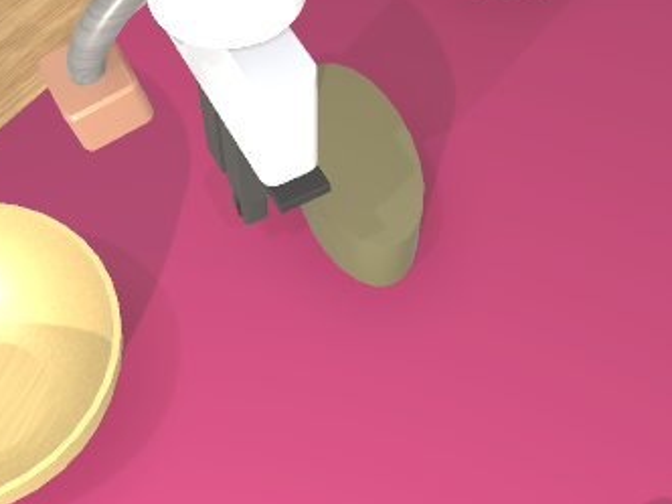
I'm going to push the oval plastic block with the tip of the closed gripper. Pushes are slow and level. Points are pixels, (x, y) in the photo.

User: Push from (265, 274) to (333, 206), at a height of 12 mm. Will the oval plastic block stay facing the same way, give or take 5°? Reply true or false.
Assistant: true
